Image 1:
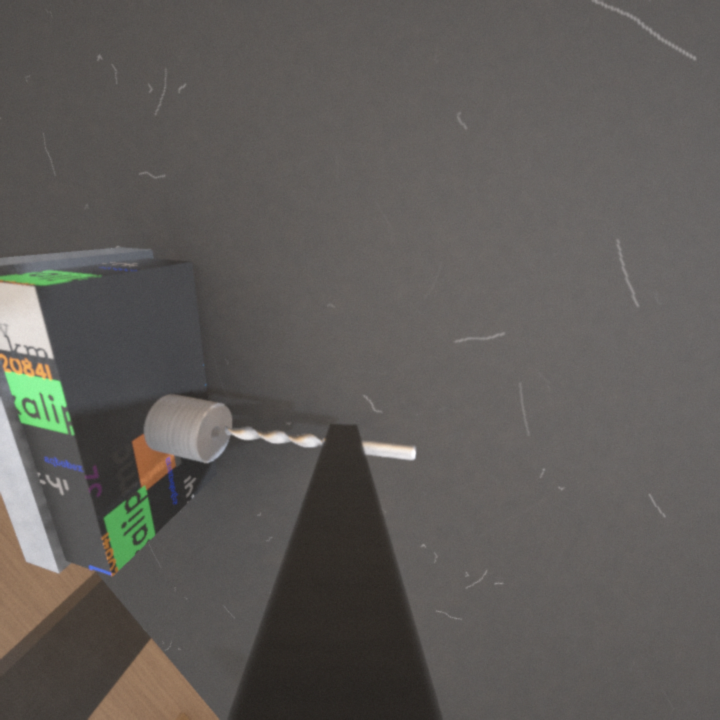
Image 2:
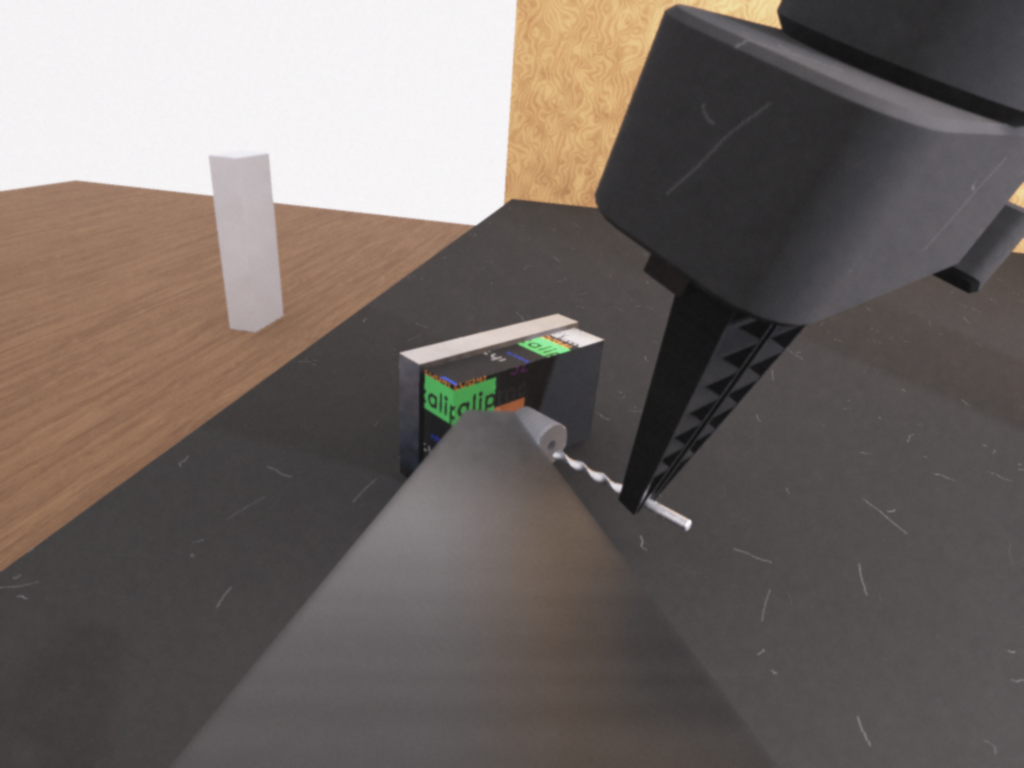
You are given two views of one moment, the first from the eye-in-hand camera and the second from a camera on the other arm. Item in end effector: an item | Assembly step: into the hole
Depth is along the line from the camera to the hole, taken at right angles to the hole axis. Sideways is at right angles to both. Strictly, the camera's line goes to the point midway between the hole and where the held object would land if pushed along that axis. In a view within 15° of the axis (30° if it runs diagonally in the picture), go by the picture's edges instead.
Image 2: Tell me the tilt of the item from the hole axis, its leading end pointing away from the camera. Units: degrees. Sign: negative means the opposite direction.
-4.3

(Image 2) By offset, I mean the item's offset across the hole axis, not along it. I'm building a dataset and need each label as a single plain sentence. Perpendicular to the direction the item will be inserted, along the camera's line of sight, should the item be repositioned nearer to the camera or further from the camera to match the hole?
It should be repositioned nearer to the camera.

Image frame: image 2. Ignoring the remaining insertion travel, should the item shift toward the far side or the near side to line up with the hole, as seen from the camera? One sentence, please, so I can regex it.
It should shift toward the near side.
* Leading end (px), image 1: (227, 430)
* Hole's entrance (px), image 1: (215, 432)
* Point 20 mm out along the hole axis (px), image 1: (275, 445)
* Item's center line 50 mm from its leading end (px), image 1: (387, 449)
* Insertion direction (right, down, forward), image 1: [-0.96, -0.14, 0.25]
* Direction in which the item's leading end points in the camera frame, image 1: [-0.97, -0.06, 0.25]
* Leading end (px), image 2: (555, 453)
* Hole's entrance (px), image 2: (551, 445)
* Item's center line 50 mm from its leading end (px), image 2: (668, 515)
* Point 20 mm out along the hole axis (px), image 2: (591, 468)
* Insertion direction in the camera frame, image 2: [-0.68, -0.36, 0.64]
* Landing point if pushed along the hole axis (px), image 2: (551, 450)
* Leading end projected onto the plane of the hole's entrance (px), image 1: (220, 429)
